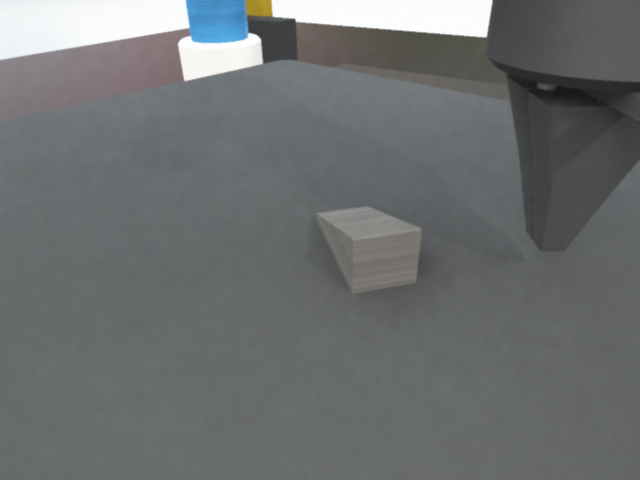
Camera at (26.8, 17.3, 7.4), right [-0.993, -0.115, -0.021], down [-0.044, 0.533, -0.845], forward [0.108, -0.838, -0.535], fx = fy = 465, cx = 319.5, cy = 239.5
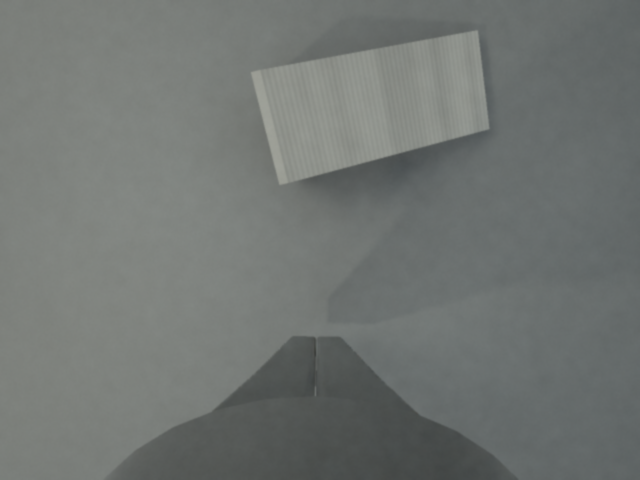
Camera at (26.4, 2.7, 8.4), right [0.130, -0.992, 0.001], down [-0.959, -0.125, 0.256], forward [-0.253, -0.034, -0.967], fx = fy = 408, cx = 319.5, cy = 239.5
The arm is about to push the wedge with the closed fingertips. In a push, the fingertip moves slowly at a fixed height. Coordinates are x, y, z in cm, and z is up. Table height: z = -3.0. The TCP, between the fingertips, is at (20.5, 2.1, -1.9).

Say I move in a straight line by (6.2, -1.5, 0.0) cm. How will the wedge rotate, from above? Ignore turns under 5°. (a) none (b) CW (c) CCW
c
